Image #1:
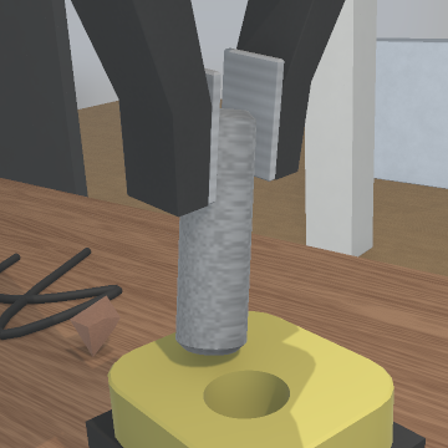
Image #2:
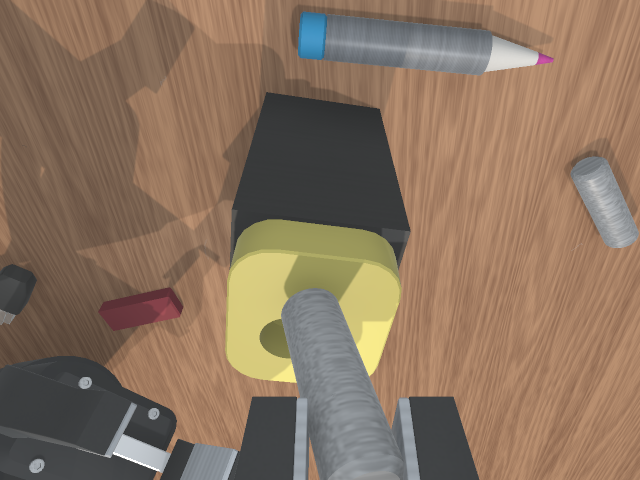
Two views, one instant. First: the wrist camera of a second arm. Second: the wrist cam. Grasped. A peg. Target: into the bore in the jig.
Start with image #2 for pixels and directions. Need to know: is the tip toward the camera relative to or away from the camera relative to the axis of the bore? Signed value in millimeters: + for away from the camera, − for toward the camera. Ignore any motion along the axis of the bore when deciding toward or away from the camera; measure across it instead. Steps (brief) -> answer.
Image #2: tip at (309, 307), bore at (289, 339)
Image #1: tip at (210, 347), bore at (246, 393)
Let g be the gap along the axis, d the offset away from image #2's camera, and s the offset to the right in image #2
s ≈ 5.1 mm
In image #2 it looks -8.8 mm out along the axis: 0.75 g + 0.66 d - 0.02 s = -8.8
In image #1 it looks 10.3 mm out along the axis: 0.84 g - 0.39 d + 0.37 s = 10.3
Solving: g = 2.6 mm, d = -16.1 mm
So: -16.1
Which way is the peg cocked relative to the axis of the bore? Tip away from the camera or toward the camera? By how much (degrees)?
away, 6°
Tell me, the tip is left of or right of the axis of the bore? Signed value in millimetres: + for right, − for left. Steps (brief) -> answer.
Tip at (309, 307), bore at (289, 339)
Gap along the axis ≈ 2.6 mm
Pushed straight in, it lands at (309, 301)
Its miss has a component of 17.4 px right
Scale that way ≈ 3.45 px/mm
Offset = 17.4 / 3.45 = 5.0 mm
So: 5.0
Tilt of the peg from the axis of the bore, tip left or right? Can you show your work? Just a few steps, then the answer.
Tip at (309, 307)
30 mm back along its center line: (336, 392)
If it were straight, that would be at (305, 403)
The difference has a component of 30.1 px right
At about 4.48 px/mm, that's 30.1 / 4.48 = 6.7 mm
Its back end leans asin(6.7 / 30) = 13° that way, so its tip points left
So: left
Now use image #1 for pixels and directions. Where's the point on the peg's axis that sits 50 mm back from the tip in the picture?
(219, 124)
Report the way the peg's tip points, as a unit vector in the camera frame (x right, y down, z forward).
[-0.04, 0.99, 0.10]
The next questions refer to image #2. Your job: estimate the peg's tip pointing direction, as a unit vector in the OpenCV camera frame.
[-0.23, -0.51, 0.83]
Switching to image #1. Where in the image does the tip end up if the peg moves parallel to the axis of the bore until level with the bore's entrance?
(211, 357)
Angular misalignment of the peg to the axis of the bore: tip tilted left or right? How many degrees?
left, 5°
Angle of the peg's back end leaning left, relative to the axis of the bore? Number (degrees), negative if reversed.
-5
